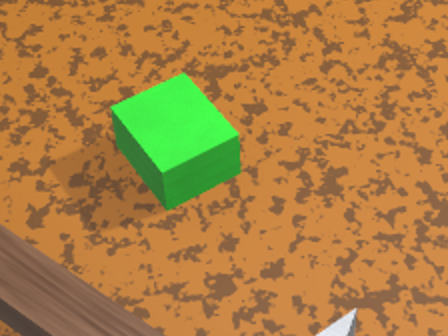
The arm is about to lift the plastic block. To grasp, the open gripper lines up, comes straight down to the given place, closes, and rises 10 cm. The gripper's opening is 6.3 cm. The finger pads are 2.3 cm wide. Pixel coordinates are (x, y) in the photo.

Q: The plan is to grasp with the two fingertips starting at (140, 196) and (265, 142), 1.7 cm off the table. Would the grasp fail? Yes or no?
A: No
